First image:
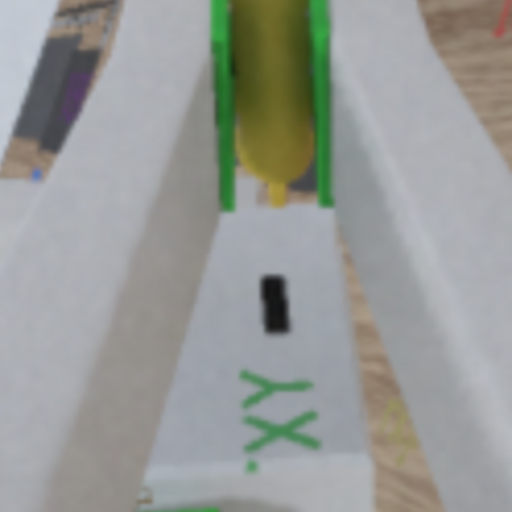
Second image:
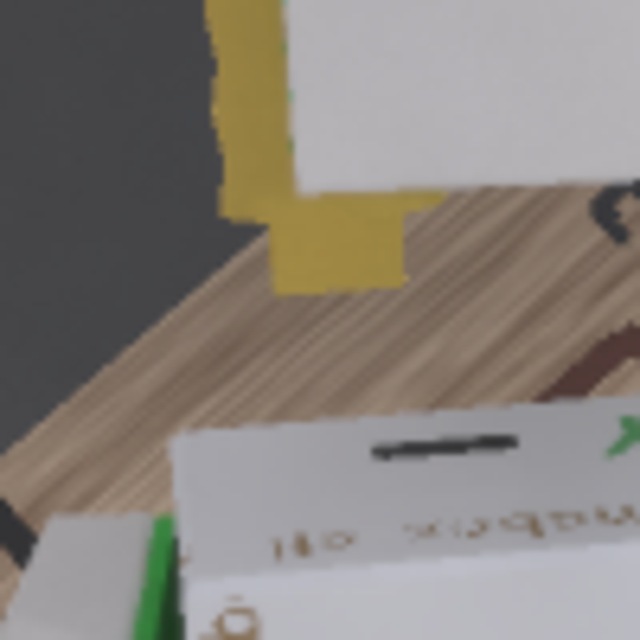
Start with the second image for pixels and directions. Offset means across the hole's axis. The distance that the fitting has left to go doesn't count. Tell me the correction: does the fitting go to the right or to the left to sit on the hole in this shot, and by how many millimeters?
To the right, 6.4 millimeters
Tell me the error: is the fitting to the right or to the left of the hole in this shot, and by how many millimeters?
To the left, 6.4 millimeters
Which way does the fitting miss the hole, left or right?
left
